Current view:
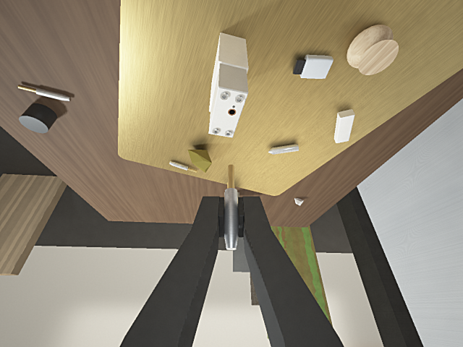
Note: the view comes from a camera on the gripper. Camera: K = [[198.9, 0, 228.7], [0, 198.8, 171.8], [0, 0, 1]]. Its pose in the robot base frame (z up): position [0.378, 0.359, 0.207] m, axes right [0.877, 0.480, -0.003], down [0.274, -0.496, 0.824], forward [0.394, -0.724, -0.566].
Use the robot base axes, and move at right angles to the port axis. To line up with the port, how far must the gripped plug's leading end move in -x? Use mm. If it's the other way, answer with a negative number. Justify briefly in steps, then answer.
Move right ≈ 0.8 mm, along [0.87, 0.49, 0.00]
Move away from the camera ≈ 0.5 mm, along [0.49, -0.87, 0.00]
x: 0.8 × 0.87 + 0.5 × 0.49 = 0.9 mm
Final answer: -0.9
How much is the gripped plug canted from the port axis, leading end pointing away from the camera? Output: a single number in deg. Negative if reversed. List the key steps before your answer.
If it were straight, the gripped plug would be seen about 54° from end-on
It's seen about 54° from end-on
Its rear end leans 54 - 54 = 0°
Final answer: 0
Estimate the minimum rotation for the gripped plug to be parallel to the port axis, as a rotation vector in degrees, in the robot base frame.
[0, 0, 0]
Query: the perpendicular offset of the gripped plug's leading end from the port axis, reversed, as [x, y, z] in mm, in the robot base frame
[1.0, 0.0, 0.0]
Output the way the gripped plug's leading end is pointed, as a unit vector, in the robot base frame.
[0.00, 0.00, -1.00]
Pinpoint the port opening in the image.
(232, 112)
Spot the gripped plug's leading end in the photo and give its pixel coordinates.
(231, 165)
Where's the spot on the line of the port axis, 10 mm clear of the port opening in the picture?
(232, 120)
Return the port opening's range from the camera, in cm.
15.9 cm
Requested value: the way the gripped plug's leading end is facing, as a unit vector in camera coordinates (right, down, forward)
[0.00, -0.82, 0.57]
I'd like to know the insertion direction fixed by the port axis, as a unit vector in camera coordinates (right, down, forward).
[0.00, -0.82, 0.57]
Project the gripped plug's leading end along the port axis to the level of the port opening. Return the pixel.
(230, 111)
